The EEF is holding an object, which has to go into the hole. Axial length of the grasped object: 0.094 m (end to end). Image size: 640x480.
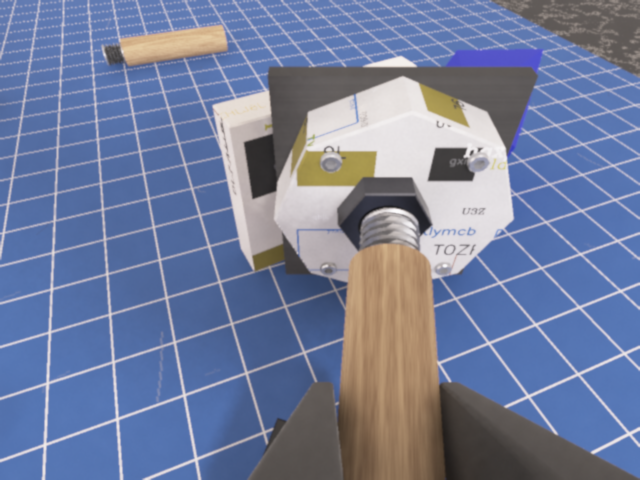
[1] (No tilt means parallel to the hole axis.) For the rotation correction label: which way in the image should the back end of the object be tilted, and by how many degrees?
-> Right, 6.8°

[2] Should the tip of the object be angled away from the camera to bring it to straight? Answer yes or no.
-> yes

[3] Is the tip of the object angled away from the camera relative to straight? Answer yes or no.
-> no

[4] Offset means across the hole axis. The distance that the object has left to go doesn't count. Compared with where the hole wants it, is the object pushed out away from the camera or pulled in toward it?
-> Pulled in

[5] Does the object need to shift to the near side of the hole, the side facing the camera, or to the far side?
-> far

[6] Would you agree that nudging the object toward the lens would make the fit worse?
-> Yes
